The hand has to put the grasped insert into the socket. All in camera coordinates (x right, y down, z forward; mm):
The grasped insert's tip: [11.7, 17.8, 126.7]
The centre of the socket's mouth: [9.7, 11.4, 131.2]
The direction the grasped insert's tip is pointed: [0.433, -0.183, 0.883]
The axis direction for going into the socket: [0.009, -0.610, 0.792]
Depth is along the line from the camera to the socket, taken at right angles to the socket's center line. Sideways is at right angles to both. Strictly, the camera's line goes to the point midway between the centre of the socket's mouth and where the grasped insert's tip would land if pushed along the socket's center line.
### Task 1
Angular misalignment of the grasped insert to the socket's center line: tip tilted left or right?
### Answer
Right

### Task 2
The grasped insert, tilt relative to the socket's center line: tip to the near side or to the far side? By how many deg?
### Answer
28.3 degrees to the far side

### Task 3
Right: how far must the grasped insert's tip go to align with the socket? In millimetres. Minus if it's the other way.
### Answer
-1.8

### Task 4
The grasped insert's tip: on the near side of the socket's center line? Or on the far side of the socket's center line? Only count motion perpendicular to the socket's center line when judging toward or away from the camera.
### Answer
Far side
